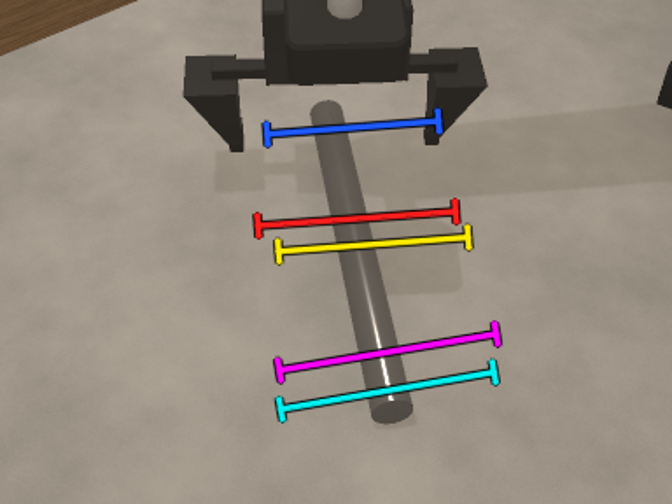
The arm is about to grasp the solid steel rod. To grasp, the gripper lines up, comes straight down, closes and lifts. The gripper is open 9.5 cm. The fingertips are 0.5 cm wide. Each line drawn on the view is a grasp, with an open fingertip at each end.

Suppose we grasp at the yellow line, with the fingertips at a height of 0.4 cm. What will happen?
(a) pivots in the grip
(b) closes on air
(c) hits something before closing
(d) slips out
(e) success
e
